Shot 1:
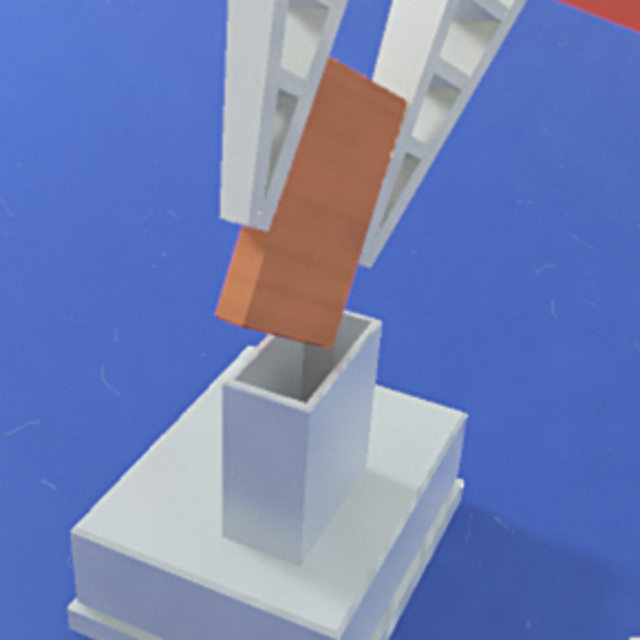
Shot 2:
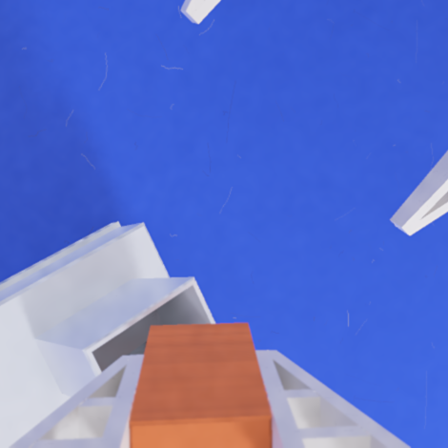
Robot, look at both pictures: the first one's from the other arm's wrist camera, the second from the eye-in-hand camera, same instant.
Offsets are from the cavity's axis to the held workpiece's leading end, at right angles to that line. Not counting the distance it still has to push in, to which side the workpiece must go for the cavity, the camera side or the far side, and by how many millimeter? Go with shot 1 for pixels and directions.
To the far side, 5 mm.

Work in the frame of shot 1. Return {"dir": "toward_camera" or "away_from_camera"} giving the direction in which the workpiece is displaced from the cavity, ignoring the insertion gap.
{"dir": "toward_camera"}

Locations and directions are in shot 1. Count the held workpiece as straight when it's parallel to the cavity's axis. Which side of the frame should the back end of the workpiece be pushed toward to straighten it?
Left

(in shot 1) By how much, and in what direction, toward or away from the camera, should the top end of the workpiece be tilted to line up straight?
30.8° toward the camera

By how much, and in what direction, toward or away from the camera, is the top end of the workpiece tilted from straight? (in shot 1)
30.8° away from the camera

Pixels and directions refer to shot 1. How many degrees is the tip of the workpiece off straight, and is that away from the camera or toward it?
30.8°, toward the camera

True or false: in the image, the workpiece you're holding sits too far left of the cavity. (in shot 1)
True
